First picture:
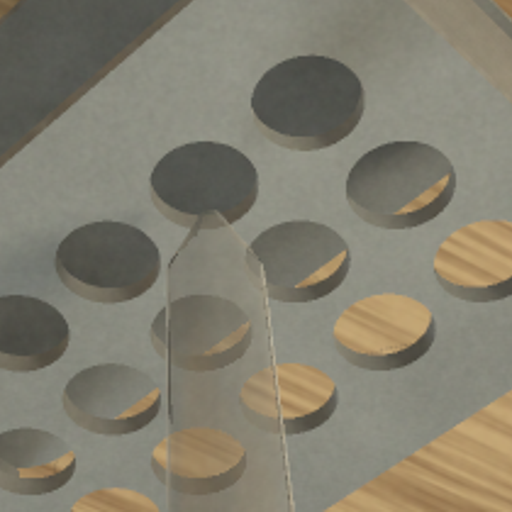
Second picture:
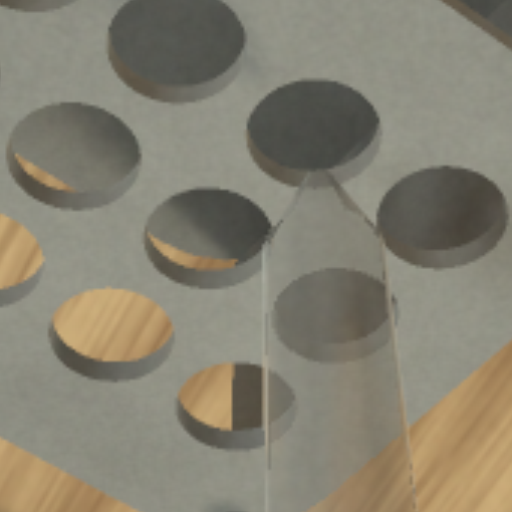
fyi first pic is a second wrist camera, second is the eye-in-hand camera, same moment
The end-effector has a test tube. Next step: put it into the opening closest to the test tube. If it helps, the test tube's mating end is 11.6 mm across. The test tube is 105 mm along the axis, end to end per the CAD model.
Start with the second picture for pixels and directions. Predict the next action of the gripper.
It's lined up and straight, so push it straight in.
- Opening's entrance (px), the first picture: (204, 186)
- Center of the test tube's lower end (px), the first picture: (210, 218)
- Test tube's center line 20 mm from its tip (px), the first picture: (219, 341)
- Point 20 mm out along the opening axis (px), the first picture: (211, 299)
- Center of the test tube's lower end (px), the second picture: (319, 180)
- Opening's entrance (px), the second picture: (313, 135)
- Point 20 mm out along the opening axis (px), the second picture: (322, 274)
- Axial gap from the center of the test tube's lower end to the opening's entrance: 6 mm
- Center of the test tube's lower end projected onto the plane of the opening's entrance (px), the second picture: (316, 139)
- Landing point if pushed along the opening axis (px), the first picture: (208, 185)
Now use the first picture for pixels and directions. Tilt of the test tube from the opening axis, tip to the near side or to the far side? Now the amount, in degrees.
0°
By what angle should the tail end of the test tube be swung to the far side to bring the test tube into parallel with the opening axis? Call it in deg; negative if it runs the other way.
0
